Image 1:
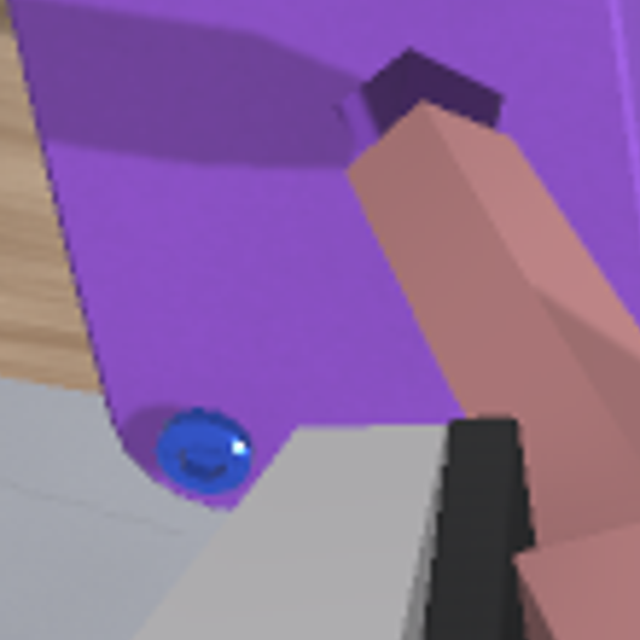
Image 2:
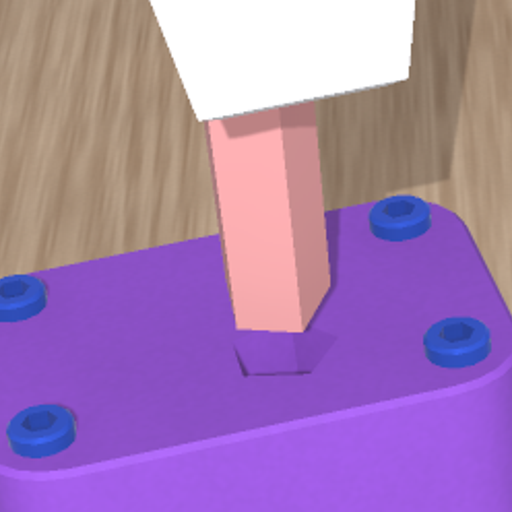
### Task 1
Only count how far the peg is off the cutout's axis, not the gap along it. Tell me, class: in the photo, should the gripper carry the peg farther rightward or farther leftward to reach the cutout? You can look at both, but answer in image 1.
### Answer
It should carry it farther leftward.
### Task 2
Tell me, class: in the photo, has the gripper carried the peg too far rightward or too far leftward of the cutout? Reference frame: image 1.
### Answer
It has carried it too far rightward.
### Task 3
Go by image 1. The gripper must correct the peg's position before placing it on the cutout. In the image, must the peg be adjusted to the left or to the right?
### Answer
To the left
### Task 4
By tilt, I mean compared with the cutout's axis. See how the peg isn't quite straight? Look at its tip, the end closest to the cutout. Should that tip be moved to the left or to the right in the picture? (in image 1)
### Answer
Right
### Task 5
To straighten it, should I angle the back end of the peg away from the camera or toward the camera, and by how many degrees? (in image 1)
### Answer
Away from the camera, 6 degrees
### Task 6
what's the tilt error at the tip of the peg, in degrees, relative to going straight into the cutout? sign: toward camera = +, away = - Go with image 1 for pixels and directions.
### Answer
-6°
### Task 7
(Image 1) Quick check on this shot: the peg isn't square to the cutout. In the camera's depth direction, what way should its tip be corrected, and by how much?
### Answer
Toward the camera, 6°
